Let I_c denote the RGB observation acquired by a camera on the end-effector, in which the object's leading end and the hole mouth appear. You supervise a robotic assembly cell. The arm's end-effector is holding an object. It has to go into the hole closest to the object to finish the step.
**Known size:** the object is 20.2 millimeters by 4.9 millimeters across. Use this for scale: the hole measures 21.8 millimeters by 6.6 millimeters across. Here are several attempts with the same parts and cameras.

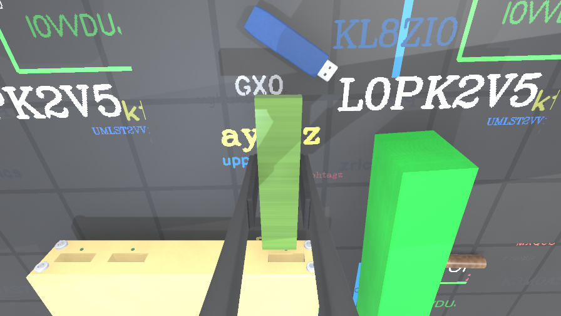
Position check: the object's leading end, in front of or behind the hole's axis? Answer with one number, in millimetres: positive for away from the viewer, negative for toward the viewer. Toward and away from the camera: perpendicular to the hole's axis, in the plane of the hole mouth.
+3.5
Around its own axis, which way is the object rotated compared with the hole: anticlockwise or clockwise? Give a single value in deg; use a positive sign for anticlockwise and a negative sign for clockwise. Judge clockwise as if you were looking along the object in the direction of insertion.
0.0
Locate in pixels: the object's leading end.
(279, 246)
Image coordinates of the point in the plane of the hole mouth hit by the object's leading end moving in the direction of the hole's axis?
(279, 252)

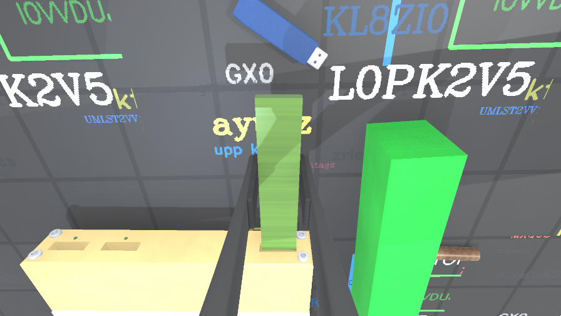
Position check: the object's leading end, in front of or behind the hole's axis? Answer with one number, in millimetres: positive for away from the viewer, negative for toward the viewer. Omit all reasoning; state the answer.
+0.1
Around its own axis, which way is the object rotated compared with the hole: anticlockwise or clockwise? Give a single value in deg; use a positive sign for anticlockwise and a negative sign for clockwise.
0.0
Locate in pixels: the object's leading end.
(278, 247)
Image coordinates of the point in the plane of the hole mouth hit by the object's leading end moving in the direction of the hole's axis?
(278, 247)

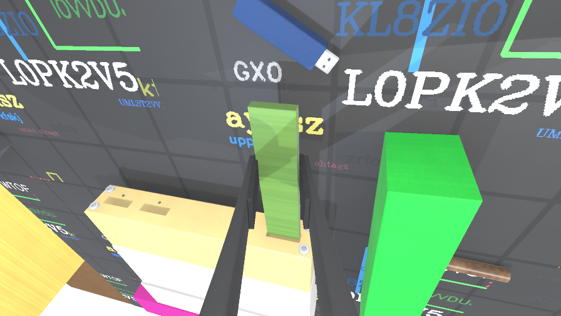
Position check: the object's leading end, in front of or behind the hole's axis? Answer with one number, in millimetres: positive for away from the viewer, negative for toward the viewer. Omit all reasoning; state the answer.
+0.4
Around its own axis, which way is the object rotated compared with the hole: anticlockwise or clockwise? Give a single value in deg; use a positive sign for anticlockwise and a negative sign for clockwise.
0.0
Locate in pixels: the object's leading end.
(284, 233)
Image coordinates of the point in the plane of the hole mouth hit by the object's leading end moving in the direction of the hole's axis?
(284, 234)

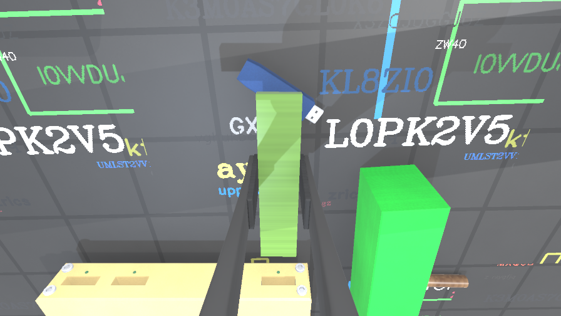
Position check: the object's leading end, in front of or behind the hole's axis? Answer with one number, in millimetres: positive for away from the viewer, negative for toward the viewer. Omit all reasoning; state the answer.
-2.6
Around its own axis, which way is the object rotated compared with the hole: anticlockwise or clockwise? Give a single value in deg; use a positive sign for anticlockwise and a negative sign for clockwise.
0.0
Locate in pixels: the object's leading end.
(278, 253)
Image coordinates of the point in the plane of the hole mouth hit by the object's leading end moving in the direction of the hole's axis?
(278, 284)
